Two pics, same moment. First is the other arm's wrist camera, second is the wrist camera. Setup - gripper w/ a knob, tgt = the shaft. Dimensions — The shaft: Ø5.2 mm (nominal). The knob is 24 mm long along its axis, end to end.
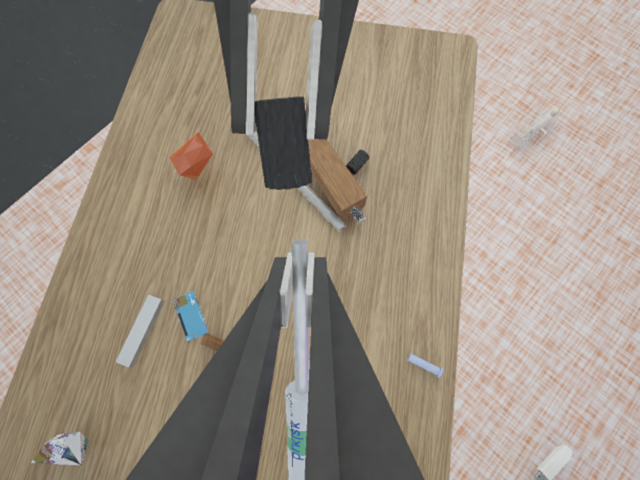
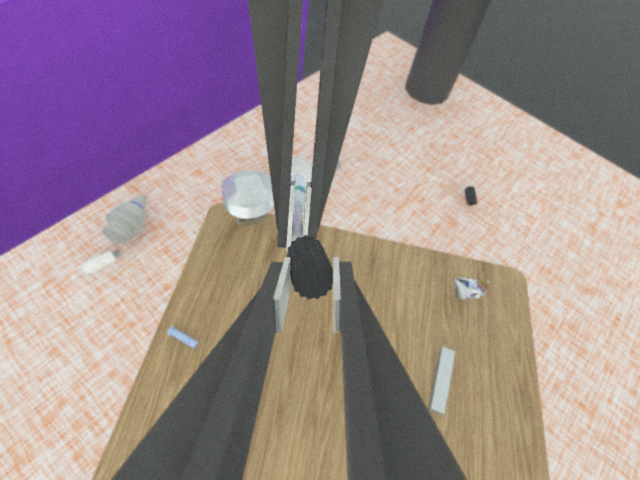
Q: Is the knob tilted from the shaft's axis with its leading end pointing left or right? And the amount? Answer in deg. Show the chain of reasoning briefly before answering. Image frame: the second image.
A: Leading end at [305, 253]
20 mm back along its center line: [312, 275]
If it were straight, that would be at [306, 275]
The difference has a component of 5.6 px right
At about 3.08 px/mm, that's 5.6 / 3.08 = 1.8 mm
Its tail end leans asin(1.8 / 20) = 5° that way, so its leading end points left
Answer: left, 5°
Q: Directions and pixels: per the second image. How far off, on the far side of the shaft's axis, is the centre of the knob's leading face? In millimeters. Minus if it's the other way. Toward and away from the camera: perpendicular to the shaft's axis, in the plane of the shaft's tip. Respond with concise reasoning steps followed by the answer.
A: The second image: leading end at [305, 253], shaft at [297, 240]
The first image: leading end at [288, 183], shaft at [299, 241]
Let g be the gap along the axis, d the offset away from the second image's camera, and s the offset to the right in the second image
s ≈ 3.1 mm
In the second image it looks 4.6 mm out along the axis: 0.34 g + 0.94 d - 0.03 s = 4.6
In the first image it looks 16.9 mm out along the axis: 0.93 g + 0.37 d - 0.02 s = 16.9
Solving: g = 19.0 mm, d = -1.9 mm
Answer: -1.9
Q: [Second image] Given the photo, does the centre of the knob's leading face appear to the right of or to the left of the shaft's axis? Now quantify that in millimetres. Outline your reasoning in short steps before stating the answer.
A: Leading end at [305, 253], shaft at [297, 240]
Gap along the axis ≈ 19.0 mm
Pushed straight on, it lands at [304, 236]
Its miss has a component of 7.3 px right
Scale that way ≈ 2.4 px/mm
Offset = 7.3 / 2.4 = 3.0 mm
Answer: right, 3.0 mm
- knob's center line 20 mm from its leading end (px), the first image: [279, 112]
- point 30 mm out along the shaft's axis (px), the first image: [298, 144]
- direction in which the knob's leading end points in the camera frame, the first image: [0.09, 0.93, 0.35]
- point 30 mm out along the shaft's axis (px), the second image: [297, 269]
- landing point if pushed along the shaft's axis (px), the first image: [290, 244]
